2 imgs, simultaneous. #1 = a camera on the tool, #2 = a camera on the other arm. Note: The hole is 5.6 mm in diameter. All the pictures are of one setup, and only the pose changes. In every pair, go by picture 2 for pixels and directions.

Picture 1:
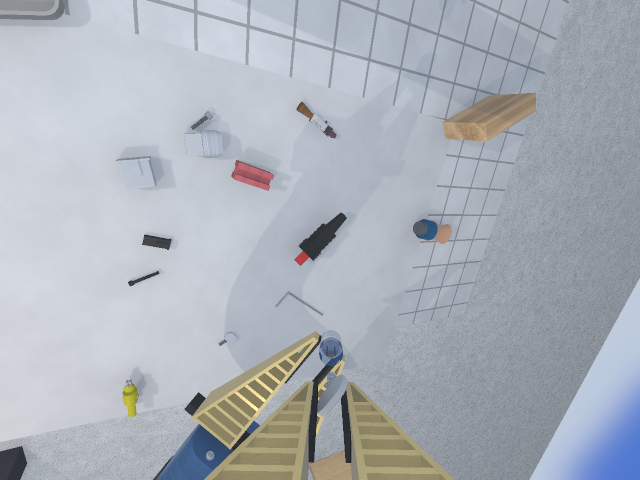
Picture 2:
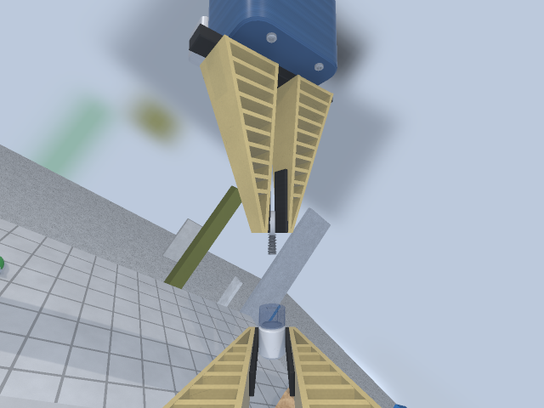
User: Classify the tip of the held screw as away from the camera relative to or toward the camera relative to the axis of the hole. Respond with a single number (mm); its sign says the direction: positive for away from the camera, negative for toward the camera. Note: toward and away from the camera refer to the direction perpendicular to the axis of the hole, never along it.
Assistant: 0.0

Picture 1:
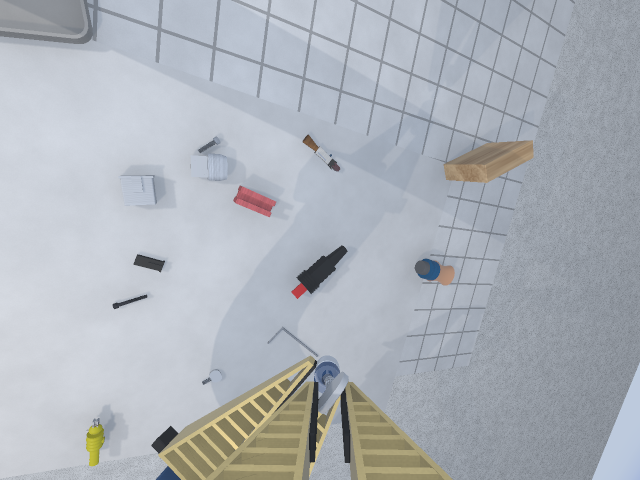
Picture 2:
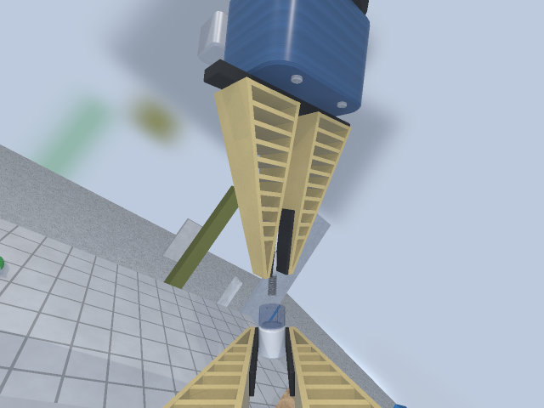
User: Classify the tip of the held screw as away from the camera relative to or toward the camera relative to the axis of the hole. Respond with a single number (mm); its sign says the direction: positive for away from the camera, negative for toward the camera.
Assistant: 1.7
